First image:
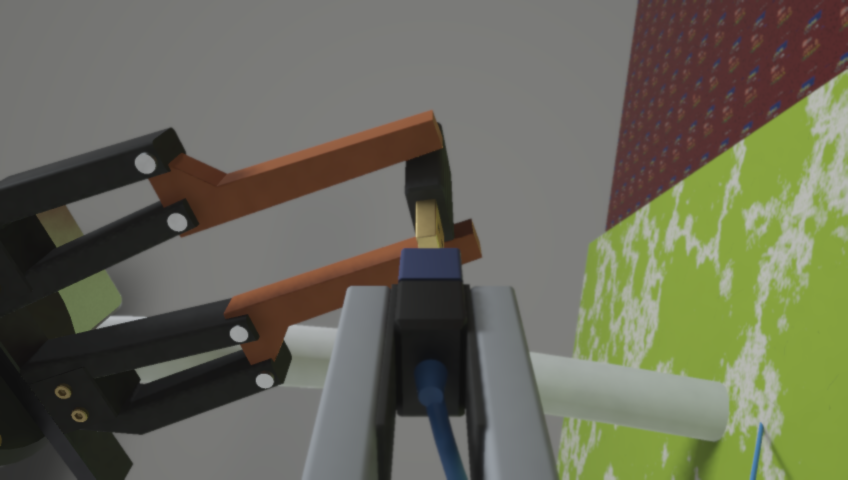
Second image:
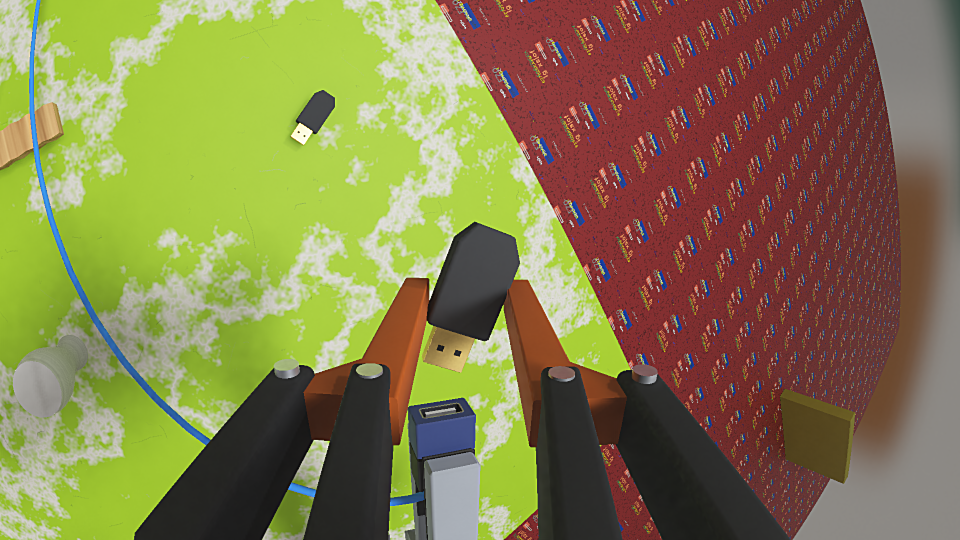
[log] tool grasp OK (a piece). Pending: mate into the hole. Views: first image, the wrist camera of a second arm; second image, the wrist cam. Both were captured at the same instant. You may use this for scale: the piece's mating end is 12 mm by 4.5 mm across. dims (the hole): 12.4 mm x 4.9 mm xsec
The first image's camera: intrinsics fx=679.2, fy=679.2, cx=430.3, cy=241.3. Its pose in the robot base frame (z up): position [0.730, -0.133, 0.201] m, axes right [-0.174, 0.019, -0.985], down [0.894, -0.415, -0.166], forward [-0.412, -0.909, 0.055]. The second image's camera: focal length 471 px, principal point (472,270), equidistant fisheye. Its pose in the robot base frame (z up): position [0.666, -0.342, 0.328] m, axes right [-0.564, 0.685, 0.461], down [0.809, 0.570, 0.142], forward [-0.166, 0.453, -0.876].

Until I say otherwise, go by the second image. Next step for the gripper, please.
Tilt the piece's rear end 21° to the left and 6° toward the viewer, pivoting on its tip. Turn it 10° anticlockwise, as seen from its rear end. Then guide it straight in.
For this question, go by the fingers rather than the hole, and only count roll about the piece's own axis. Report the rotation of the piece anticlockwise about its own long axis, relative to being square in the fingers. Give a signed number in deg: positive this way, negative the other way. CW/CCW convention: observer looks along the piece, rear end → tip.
11
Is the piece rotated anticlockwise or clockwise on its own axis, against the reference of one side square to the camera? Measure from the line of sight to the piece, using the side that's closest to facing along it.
Anticlockwise
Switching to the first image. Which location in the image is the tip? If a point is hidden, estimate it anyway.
(430,255)
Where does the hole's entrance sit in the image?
(430,290)
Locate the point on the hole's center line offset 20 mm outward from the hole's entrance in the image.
(430,248)
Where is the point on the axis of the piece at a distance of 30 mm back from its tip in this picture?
(429,168)
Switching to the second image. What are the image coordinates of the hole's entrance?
(441,410)
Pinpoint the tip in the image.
(441,364)
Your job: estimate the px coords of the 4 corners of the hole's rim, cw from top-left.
(419,409), (457,403), (462,411), (423,417)
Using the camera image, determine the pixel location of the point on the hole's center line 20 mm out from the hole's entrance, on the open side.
(440,353)
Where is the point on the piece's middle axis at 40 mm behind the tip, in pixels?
(491,237)
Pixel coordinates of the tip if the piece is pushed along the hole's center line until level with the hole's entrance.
(441,410)
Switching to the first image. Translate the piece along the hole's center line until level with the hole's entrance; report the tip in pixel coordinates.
(430,289)
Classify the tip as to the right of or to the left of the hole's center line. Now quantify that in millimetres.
0.0 mm
